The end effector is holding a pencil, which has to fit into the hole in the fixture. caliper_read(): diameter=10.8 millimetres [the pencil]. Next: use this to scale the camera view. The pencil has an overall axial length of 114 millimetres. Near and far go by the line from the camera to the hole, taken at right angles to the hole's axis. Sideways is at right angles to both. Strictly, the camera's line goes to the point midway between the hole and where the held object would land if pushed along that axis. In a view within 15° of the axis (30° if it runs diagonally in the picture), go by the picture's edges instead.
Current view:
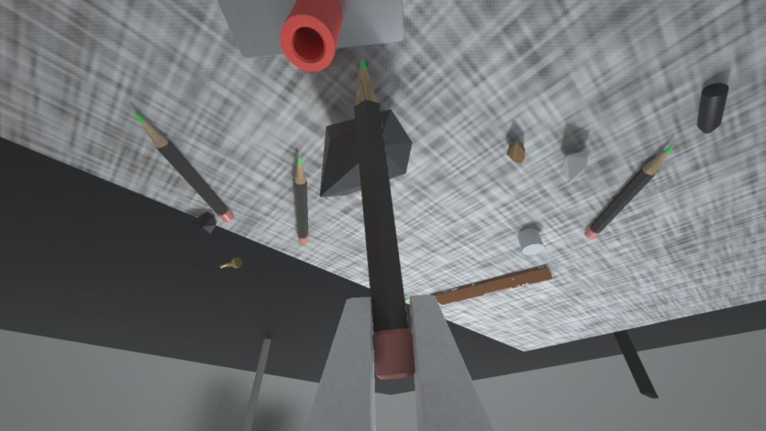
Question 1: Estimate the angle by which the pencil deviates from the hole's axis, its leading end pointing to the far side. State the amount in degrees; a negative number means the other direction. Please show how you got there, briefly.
Leading end at (362, 59)
50 mm back along its center line: (373, 166)
If it were straight, that would be at (353, 137)
The difference has a component of 27.0 px to the far side
At about 2.47 px/mm, that's 27.0 / 2.47 = 10.9 mm
Its tail end leans asin(10.9 / 50) = 13° that way, so its leading end points to the near side
Answer: -13
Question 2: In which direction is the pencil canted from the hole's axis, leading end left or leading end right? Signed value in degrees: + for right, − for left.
-12
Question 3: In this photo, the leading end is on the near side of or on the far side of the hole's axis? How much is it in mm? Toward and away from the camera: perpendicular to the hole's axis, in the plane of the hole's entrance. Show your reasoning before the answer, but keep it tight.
Leading end at (362, 59), hole at (307, 45)
Gap along the axis ≈ 17.2 mm
Pushed straight in, it lands at (364, 41)
Its miss has a component of 23.7 px to the near side
Scale that way ≈ 2.31 px/mm
Offset = 23.7 / 2.31 = 10.3 mm
Answer: Near side, 10.3 mm
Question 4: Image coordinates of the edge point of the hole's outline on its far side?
(305, 60)
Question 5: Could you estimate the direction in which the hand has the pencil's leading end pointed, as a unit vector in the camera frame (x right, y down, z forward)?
[-0.11, -0.92, 0.39]
